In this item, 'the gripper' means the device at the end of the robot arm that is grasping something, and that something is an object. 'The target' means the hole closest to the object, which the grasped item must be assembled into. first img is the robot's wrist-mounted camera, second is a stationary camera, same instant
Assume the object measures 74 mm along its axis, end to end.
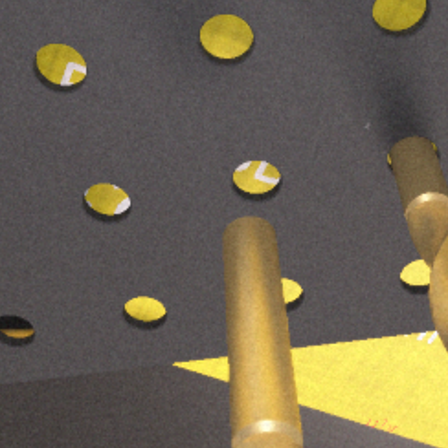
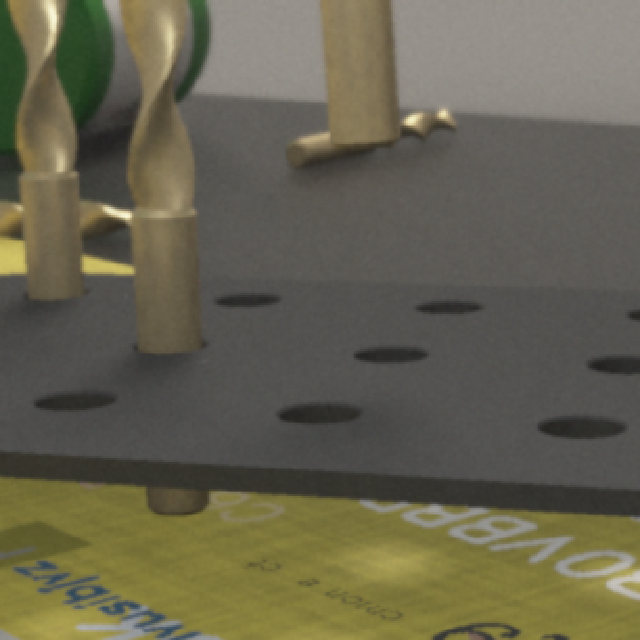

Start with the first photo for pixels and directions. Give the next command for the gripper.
Swing the object's rear end 3° left, pivoting on its leading end. Shift the object 1 mm right and 7 mm away from the camera. Then slide it straight in.
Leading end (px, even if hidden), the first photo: (249, 234)
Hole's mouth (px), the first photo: (256, 181)
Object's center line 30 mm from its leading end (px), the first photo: (265, 421)
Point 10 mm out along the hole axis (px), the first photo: (256, 219)
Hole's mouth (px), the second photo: (391, 354)
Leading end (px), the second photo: (365, 146)
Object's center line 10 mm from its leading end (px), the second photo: (358, 42)
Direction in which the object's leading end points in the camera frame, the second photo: [0.07, 0.97, 0.23]
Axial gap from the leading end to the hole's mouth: 22 mm
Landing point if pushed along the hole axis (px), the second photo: (371, 369)
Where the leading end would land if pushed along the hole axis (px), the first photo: (249, 144)
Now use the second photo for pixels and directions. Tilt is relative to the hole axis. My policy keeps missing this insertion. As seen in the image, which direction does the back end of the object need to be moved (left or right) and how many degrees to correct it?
Right, 3 degrees
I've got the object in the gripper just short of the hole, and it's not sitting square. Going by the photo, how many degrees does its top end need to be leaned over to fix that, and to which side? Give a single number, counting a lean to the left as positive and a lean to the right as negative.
-3°
